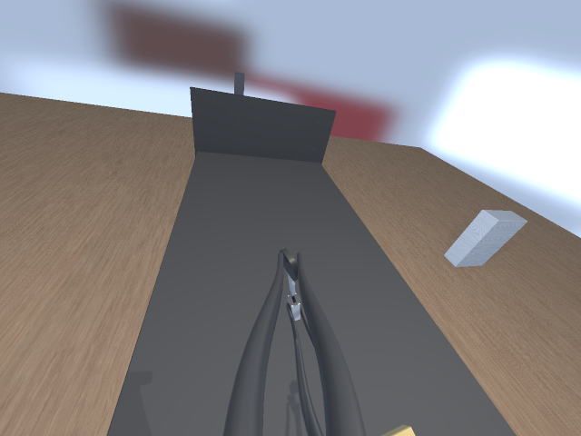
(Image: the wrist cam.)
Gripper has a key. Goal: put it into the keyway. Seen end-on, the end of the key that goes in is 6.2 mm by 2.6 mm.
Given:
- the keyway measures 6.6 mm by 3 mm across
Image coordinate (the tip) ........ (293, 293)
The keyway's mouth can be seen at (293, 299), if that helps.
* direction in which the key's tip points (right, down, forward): [0.08, 0.74, 0.67]
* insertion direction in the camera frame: [0.04, 0.74, 0.68]
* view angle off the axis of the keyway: 27°
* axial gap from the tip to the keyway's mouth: 28.7 mm
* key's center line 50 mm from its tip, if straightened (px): (291, 256)
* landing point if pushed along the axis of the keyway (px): (294, 309)
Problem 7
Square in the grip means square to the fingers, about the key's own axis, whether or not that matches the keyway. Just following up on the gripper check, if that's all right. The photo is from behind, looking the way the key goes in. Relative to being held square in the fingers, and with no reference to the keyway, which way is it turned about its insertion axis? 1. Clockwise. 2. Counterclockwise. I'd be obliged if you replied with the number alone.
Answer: 2
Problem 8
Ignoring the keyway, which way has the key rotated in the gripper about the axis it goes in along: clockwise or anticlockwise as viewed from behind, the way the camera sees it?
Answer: anticlockwise
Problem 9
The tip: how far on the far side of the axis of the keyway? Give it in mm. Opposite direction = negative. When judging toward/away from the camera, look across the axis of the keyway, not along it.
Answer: -9.8
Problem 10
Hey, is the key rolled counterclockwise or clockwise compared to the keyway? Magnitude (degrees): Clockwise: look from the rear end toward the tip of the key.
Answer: Hard to tell from this view: probably between 19° clockwise and 18° counterclockwise. I'd look again from closer, or from another side.
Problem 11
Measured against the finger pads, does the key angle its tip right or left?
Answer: right
